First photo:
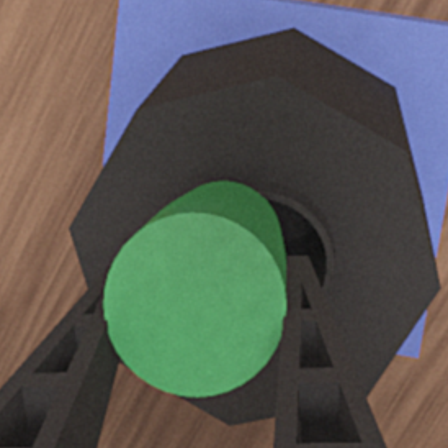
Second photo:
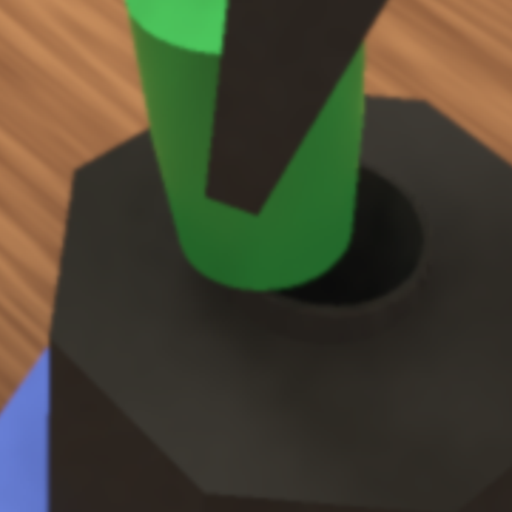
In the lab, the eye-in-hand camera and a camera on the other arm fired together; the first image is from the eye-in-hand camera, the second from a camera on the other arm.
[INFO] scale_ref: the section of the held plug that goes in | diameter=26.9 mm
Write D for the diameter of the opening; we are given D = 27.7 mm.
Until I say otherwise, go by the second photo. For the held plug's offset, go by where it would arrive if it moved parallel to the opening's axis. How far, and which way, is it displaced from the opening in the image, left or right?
7.8 mm left
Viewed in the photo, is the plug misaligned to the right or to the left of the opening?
Left
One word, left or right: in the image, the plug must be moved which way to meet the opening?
right
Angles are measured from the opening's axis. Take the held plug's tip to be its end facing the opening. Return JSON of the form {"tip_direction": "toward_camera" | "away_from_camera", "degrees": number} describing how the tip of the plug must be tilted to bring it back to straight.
{"tip_direction": "away_from_camera", "degrees": 3}
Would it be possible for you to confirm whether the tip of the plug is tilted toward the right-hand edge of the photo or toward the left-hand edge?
It is tilted toward the right-hand edge.
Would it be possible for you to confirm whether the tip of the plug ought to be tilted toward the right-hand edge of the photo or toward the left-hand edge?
It ought to be tilted toward the left-hand edge.
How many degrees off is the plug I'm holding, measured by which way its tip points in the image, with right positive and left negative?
10°
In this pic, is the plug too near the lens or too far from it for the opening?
Too near
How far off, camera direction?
5.8 mm too close to the camera.
